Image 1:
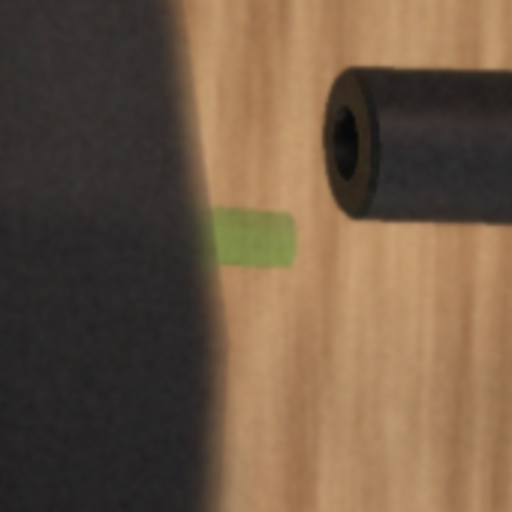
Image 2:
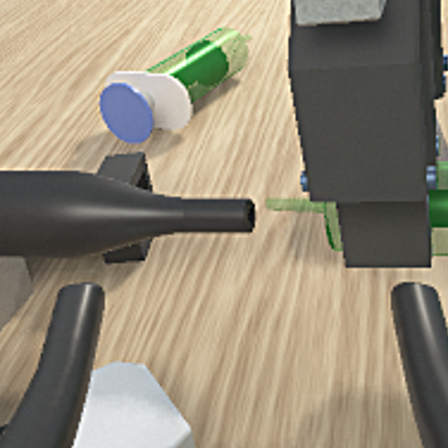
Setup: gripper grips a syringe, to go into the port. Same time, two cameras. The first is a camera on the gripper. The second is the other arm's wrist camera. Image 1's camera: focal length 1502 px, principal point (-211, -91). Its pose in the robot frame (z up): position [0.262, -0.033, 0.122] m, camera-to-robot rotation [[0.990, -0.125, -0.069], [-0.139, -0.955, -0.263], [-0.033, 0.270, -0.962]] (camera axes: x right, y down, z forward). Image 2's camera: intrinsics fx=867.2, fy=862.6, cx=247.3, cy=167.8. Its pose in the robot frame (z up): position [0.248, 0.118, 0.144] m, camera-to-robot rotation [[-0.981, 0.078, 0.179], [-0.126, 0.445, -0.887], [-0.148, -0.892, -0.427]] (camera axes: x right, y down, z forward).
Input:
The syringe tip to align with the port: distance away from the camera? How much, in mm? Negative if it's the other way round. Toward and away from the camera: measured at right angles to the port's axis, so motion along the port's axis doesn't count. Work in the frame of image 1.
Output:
-2.9
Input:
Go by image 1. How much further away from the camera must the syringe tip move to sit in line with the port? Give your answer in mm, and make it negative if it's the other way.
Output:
-2.9
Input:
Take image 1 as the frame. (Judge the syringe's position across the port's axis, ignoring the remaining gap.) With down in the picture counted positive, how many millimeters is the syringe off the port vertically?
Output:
5.9 mm
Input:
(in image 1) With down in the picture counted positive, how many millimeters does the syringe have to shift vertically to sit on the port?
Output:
-5.9 mm
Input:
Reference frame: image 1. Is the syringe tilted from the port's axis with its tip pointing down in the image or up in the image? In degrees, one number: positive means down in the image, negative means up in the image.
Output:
2
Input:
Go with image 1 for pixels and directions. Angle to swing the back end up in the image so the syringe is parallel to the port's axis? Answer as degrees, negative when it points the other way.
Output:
-2
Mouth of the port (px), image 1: (345, 142)
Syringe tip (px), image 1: (288, 240)
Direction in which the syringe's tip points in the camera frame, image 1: [1.00, 0.06, -0.02]
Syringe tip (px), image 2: (267, 203)
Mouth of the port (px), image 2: (250, 216)
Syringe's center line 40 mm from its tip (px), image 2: (420, 207)
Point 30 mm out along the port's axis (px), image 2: (366, 217)
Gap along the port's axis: 2.7 mm
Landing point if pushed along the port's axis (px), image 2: (257, 203)
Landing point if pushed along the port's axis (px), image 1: (333, 241)
